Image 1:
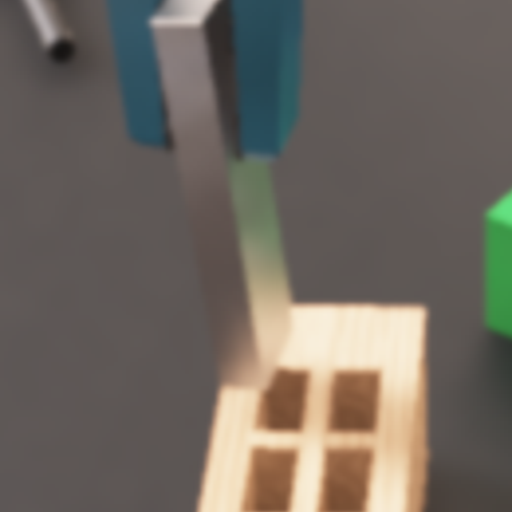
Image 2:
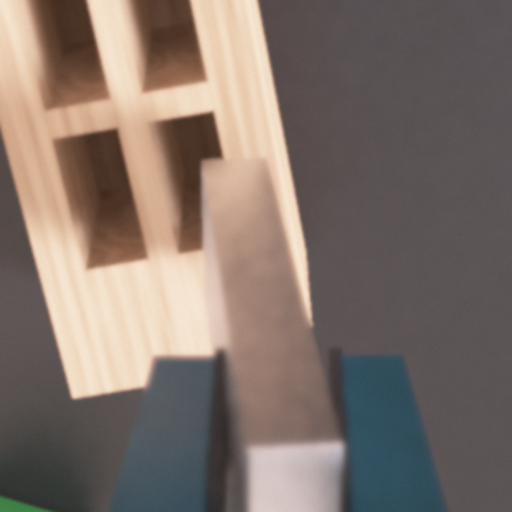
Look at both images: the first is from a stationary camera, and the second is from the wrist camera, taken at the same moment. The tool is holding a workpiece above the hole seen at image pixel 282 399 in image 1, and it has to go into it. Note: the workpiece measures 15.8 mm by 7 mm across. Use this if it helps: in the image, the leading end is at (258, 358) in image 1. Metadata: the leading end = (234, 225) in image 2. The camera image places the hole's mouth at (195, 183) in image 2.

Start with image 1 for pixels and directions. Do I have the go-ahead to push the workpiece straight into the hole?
No. Swing the workpiece's back end 5 degrees right, pivoting on its leading end. Roll it 10 degrees counterclockwise, as seen from its back end. Move the workpiece 3 mm right and 4 mm closer to the camera. Then guide it straight in.
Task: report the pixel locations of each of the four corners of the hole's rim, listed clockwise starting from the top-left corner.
(262, 366), (311, 367), (302, 432), (252, 432)
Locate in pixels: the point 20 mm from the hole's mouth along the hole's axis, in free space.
(274, 282)
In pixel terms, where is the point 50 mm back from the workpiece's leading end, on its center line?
(203, 47)
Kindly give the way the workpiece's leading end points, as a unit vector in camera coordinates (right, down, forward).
[0.09, 0.70, 0.71]
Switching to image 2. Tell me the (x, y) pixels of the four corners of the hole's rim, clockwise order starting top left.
(147, 121), (214, 110), (242, 243), (177, 254)
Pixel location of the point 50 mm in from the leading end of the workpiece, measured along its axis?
(283, 480)
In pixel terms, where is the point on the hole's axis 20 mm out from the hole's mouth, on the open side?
(189, 263)
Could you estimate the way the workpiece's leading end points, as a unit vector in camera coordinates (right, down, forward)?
[-0.10, -0.36, 0.93]
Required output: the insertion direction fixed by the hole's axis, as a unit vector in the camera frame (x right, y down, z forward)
[-0.02, -0.37, 0.93]
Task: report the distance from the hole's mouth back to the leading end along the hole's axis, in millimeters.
4 mm
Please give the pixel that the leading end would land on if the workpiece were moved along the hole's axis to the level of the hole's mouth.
(235, 209)
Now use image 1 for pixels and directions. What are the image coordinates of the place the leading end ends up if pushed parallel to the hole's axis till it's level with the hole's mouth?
(260, 383)
